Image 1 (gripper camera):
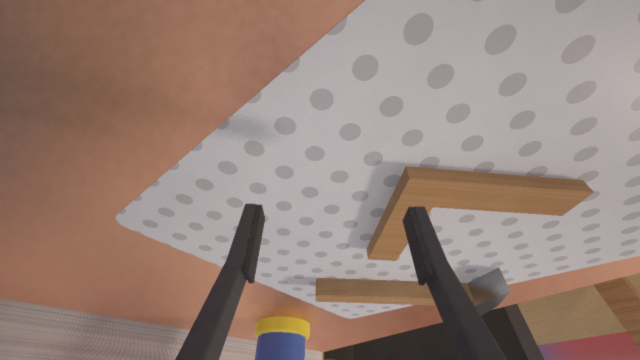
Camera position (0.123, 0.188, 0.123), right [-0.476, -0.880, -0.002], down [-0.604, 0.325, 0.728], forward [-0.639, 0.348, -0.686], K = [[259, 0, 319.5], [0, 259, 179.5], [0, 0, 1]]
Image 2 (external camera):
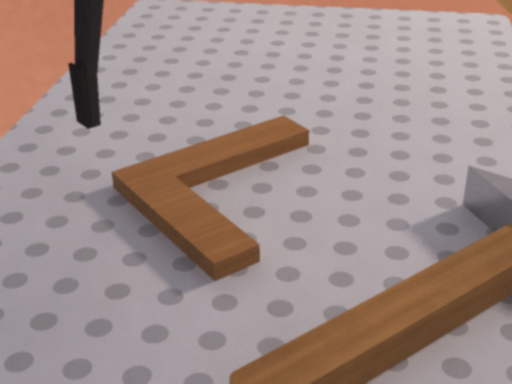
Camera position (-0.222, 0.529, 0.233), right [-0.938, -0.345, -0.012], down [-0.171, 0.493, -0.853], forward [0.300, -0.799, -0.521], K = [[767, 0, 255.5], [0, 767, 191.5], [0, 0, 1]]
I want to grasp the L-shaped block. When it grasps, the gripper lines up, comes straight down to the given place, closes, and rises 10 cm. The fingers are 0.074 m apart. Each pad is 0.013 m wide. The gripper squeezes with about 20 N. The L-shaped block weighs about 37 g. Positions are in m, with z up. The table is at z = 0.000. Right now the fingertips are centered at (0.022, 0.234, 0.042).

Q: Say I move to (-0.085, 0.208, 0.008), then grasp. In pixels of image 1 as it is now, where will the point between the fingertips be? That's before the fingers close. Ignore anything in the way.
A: (416, 237)

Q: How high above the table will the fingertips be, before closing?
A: 0.008 m

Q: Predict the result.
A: It's held firmly, and lifts cleanly.

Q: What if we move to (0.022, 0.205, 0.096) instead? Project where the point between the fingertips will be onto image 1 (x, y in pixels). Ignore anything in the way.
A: (417, 315)

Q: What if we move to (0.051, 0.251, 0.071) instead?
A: (268, 246)

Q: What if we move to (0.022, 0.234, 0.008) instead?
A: (332, 167)

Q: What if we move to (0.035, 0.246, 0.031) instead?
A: (304, 190)

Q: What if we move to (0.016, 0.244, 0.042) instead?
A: (323, 223)

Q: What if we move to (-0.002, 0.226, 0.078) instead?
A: (374, 295)
